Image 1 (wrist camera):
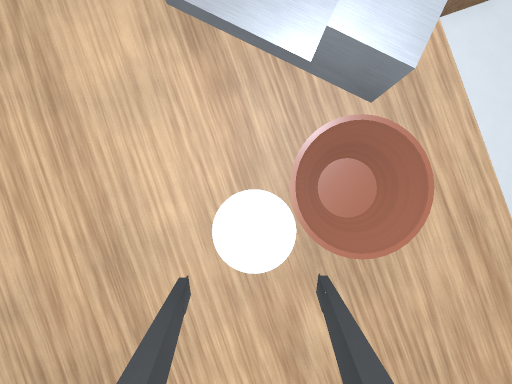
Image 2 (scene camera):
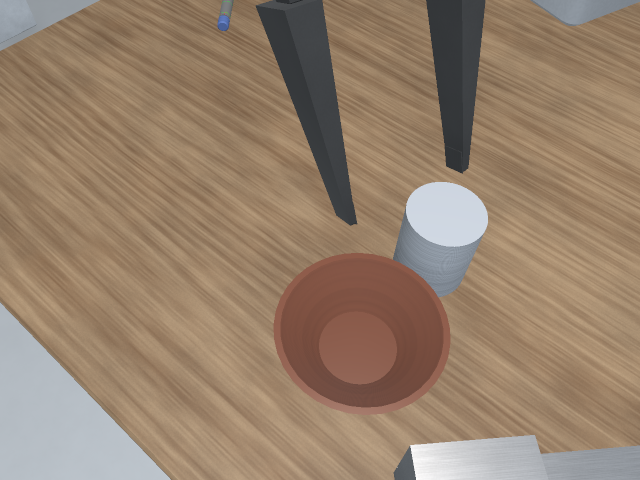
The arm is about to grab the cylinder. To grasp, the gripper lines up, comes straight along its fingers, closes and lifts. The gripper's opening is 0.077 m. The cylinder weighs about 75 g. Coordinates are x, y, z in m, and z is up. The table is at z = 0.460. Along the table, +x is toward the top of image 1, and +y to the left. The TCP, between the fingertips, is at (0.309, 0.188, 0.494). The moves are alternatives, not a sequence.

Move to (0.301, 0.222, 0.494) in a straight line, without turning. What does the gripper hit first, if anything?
Nothing

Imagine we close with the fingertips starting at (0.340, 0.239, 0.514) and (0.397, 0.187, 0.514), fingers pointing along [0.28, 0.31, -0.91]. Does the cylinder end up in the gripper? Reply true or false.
false

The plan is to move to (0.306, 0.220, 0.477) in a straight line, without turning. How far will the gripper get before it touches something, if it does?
All the way
